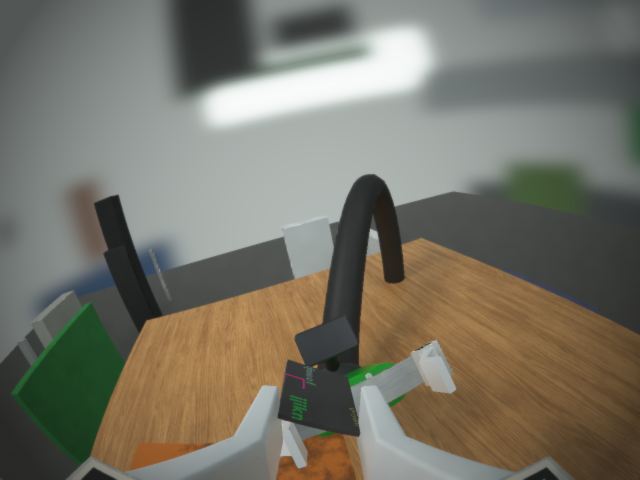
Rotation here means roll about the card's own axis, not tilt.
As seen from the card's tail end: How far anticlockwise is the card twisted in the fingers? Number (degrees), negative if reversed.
-20
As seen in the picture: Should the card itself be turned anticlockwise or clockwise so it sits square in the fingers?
anticlockwise
